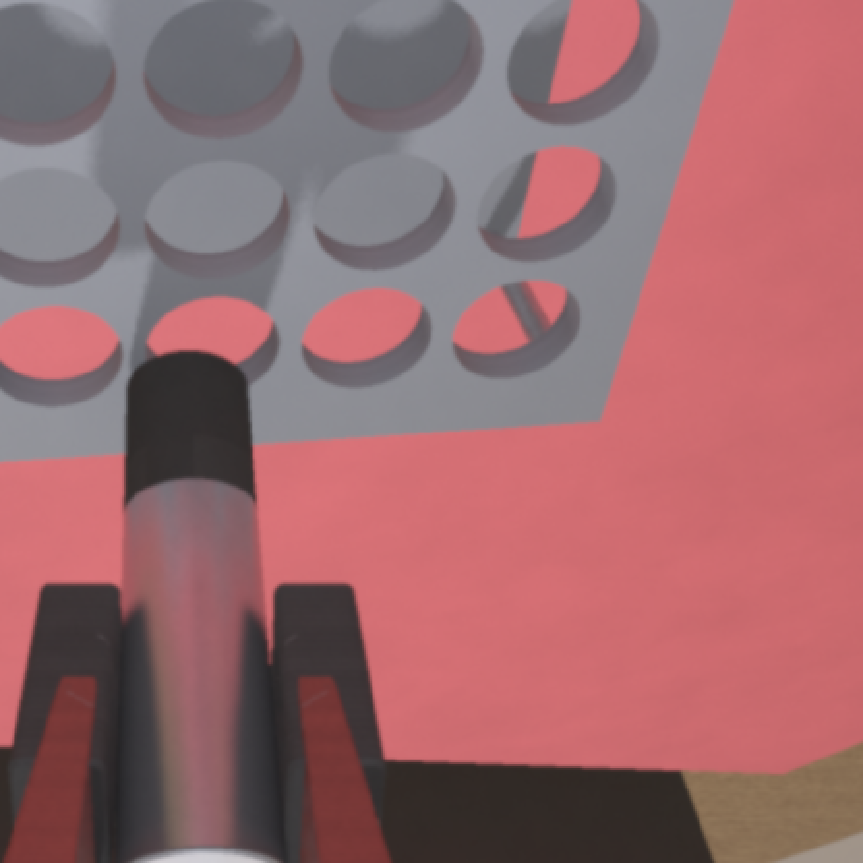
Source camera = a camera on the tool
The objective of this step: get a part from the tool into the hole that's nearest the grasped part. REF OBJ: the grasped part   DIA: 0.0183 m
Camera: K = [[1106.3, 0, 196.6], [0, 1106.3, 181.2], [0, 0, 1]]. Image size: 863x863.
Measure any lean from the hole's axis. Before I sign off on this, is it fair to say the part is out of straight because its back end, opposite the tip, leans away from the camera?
Yes
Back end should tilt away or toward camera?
toward
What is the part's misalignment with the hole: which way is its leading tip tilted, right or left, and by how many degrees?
Right, 5 degrees
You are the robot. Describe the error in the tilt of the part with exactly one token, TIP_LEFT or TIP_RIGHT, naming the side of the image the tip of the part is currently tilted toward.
TIP_RIGHT
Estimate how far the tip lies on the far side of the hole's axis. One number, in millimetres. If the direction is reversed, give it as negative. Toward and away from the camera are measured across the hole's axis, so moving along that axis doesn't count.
3.8
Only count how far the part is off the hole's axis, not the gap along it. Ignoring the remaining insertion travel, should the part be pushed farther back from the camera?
No.
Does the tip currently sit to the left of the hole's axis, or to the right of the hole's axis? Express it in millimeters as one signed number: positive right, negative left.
-4.7
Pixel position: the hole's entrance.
(212, 348)
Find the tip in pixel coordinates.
(187, 387)
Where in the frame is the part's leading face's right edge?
(247, 382)
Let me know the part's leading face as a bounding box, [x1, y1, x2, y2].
[126, 348, 247, 424]
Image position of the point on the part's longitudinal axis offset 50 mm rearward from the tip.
(196, 733)
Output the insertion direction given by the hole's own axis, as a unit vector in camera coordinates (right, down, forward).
[-0.11, -0.56, 0.82]
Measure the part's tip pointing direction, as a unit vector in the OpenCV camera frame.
[-0.03, -0.66, 0.75]
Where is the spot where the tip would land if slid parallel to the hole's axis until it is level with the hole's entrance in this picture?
(184, 371)
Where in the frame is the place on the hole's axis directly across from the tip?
(215, 364)
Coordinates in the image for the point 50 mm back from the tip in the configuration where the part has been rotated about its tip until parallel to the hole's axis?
(231, 705)
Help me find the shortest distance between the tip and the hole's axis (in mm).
6.1 mm
